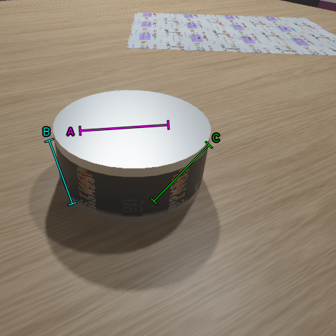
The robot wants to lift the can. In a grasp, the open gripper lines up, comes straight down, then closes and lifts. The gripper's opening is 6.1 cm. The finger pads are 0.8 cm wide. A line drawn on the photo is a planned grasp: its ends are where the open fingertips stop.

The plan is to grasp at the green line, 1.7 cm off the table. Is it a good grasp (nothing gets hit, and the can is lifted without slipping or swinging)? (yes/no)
no
